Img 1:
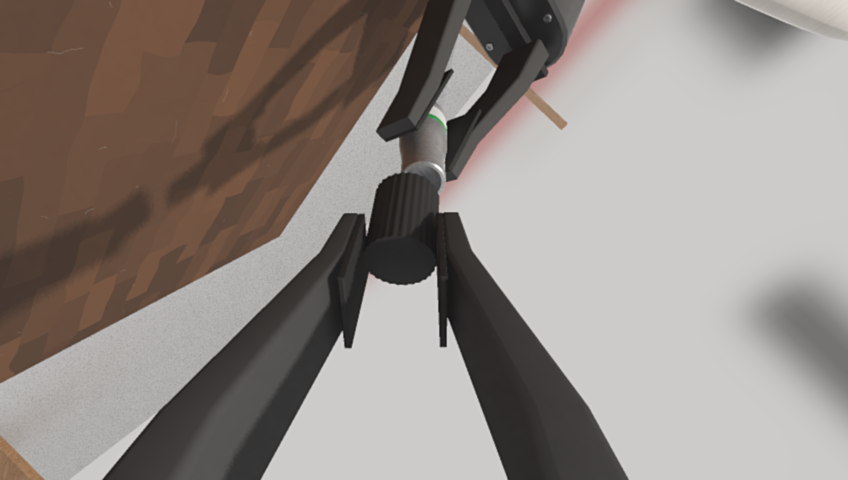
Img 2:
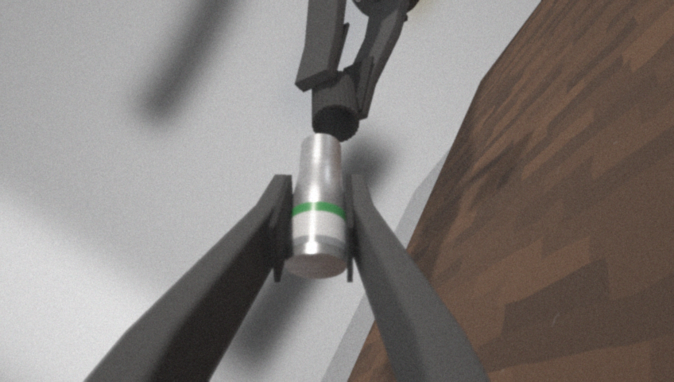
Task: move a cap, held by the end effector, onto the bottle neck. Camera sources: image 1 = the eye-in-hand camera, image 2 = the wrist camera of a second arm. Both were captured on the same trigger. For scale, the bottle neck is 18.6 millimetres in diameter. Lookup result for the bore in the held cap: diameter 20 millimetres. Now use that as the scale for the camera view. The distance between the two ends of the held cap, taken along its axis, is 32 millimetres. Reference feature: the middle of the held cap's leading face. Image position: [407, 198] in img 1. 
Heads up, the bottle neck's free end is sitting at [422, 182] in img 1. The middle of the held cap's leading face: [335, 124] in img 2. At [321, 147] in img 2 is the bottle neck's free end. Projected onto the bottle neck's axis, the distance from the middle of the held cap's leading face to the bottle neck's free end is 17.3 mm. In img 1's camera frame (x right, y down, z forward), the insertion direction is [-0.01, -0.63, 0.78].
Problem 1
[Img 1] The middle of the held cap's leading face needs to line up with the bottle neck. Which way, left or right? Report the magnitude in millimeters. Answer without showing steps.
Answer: right, 6 mm

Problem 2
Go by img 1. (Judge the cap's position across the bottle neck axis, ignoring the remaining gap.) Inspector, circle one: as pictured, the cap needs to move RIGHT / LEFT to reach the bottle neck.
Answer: Right

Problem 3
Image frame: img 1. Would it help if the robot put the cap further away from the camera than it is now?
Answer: Yes

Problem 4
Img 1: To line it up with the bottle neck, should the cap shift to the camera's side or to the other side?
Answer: the other side

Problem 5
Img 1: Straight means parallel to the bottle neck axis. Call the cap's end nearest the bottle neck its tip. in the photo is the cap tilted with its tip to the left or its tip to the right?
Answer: right

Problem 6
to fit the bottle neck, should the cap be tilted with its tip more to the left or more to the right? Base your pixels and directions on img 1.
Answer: left

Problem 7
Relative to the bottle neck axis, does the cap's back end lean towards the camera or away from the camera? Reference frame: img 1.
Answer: away

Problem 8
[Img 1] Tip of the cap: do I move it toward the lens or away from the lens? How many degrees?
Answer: Away from the lens, 6°
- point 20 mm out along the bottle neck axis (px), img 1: [422, 210]
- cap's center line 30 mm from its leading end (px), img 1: [400, 257]
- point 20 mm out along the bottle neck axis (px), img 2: [322, 117]
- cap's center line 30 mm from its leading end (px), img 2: [333, 90]
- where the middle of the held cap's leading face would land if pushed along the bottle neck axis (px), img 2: [335, 150]
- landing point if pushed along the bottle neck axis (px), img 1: [408, 173]

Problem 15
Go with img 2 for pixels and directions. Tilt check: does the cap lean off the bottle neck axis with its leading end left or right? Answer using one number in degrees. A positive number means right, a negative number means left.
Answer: 3

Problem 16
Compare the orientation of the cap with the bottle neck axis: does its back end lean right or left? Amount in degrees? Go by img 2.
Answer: left, 3°

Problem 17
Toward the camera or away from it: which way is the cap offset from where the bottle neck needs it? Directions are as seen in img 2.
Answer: Away

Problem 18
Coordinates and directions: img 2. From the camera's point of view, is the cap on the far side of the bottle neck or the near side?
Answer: The far side
